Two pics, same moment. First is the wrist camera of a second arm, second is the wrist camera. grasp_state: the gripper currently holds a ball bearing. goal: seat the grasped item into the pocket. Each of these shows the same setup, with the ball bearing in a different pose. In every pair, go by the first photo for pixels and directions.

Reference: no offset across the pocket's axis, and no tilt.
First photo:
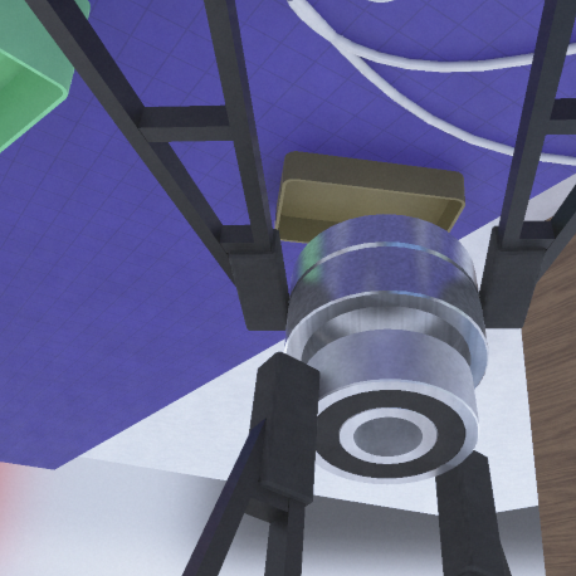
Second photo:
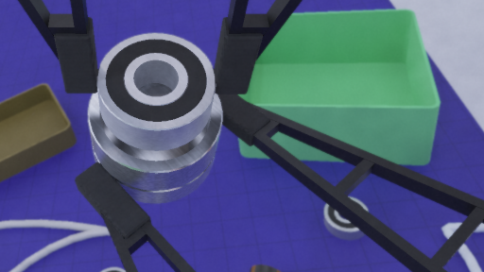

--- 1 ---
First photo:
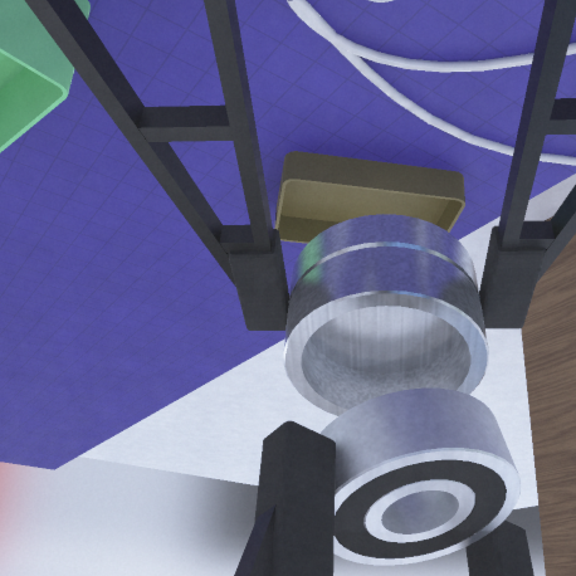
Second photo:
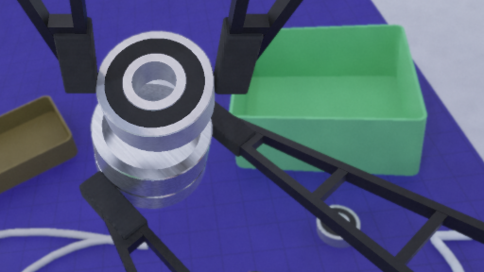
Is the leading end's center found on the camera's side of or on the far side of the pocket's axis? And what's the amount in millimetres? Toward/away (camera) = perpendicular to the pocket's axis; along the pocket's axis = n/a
camera's side, 5.3 mm

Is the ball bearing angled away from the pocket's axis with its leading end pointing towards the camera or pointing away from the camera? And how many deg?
away, 1.3°

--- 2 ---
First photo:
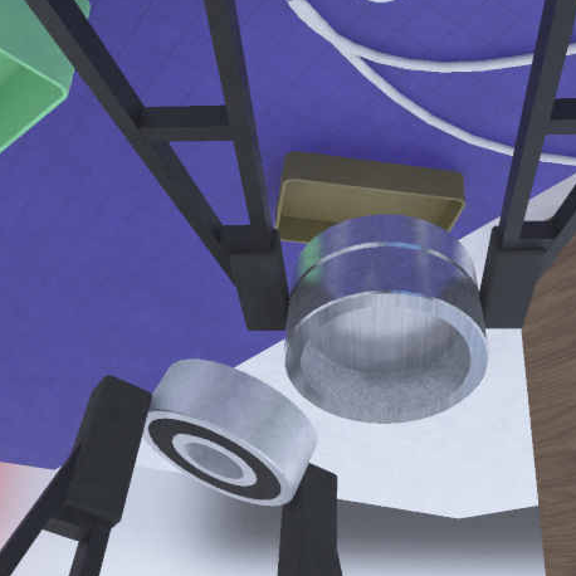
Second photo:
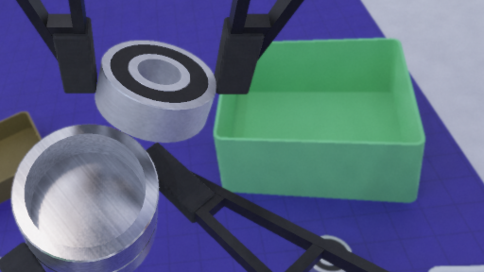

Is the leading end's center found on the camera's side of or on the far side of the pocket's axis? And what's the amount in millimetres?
far side, 8.6 mm

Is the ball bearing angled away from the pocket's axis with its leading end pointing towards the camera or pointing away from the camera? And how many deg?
towards, 9.1°
